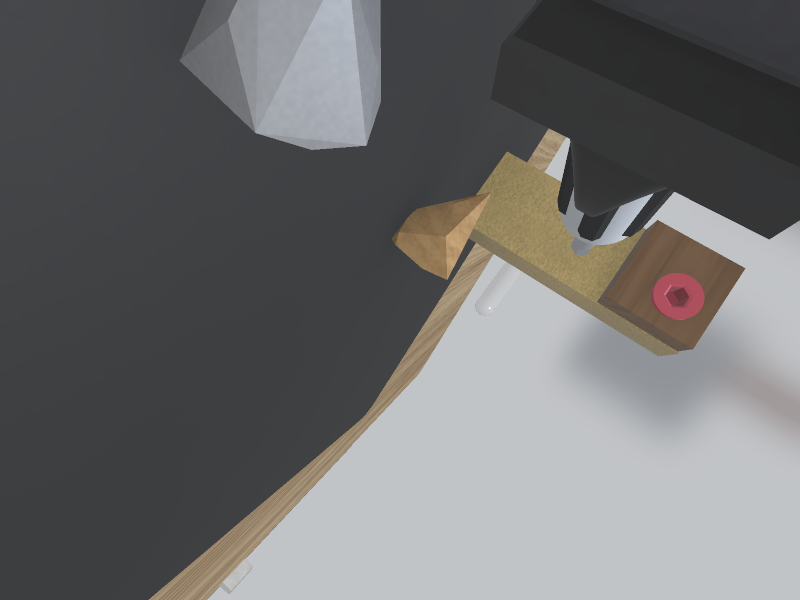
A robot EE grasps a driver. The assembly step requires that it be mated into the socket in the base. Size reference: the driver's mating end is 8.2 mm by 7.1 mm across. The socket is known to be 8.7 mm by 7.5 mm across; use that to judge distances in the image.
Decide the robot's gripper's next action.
Swing the driver's back end 7° right, pivoting on its tip. Shift the driver 34.8 mm right and 20.6 mm down in the image. Then push it straight in.

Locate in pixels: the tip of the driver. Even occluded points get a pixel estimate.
[581, 246]

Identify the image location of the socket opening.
[678, 295]

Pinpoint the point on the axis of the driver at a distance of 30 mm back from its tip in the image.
[593, 222]

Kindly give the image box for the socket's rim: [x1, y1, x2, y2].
[667, 286, 690, 305]

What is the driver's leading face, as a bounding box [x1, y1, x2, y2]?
[572, 239, 590, 254]

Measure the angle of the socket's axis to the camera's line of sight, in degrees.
26°

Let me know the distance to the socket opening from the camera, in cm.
20.1 cm

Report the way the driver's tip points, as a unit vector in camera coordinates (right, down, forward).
[0.26, 0.15, 0.95]

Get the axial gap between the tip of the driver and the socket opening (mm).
1.9 mm

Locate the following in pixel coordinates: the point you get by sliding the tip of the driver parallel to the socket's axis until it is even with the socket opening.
[580, 248]

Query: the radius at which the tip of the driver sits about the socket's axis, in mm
40.5 mm

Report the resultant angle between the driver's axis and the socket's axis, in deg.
7°
